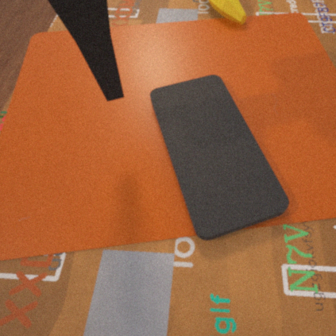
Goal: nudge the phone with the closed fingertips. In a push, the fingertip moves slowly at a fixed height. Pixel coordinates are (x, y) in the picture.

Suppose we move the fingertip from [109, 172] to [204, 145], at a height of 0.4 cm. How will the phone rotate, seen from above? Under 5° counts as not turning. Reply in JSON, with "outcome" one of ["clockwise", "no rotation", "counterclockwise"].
{"outcome": "no rotation"}

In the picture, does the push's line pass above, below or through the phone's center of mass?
Through it

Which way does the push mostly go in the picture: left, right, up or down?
right
